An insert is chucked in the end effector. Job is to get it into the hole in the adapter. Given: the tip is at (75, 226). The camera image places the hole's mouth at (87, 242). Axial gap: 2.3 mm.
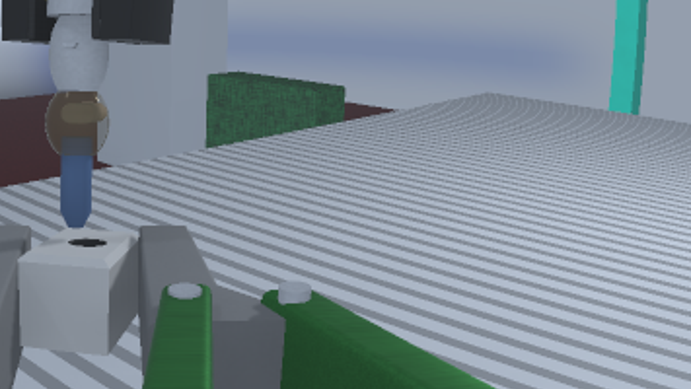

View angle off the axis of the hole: 78°
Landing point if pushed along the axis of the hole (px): (75, 239)
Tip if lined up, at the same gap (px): (87, 229)
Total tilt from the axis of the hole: 0°
